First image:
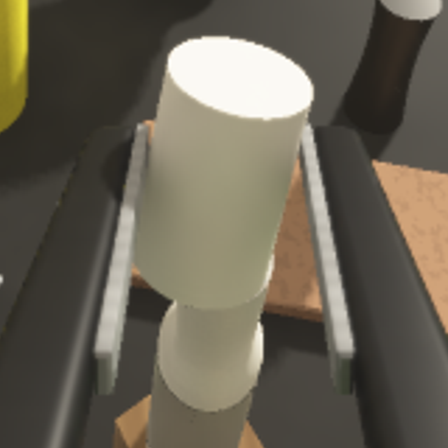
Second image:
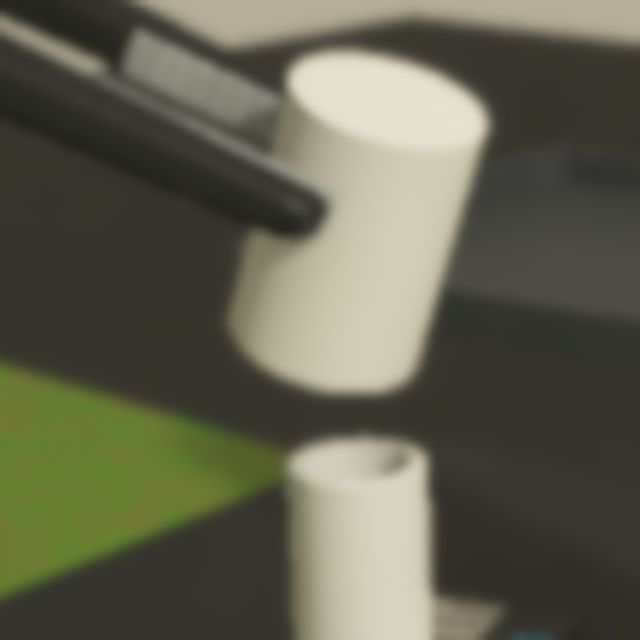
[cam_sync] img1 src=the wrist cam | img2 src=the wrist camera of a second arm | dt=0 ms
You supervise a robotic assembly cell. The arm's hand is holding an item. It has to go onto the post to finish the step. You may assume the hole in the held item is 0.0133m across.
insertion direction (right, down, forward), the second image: [0.02, 0.97, 0.24]
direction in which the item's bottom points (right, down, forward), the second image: [-0.26, 0.86, 0.44]
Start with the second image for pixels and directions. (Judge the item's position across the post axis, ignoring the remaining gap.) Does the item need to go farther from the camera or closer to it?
Closer to the camera, by 6.8 mm.
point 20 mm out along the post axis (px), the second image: (348, 255)
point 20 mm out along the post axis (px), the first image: (245, 171)
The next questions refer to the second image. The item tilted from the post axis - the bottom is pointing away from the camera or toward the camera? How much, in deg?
14.6 deg away
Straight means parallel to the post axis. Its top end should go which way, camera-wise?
Away from the camera.
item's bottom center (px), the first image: (199, 253)
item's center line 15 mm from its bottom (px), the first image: (222, 152)
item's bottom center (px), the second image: (322, 340)
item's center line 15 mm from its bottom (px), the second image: (360, 204)
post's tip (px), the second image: (356, 461)
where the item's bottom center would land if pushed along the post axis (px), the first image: (192, 294)
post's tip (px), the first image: (228, 256)
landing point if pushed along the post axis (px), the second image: (327, 439)
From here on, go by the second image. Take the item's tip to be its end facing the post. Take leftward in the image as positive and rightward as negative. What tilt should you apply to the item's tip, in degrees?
-15.4°
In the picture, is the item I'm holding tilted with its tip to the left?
Yes
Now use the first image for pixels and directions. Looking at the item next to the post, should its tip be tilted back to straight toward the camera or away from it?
Its tip should be tilted back away from the camera.
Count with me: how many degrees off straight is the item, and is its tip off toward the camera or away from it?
21.0 degrees, toward the camera.
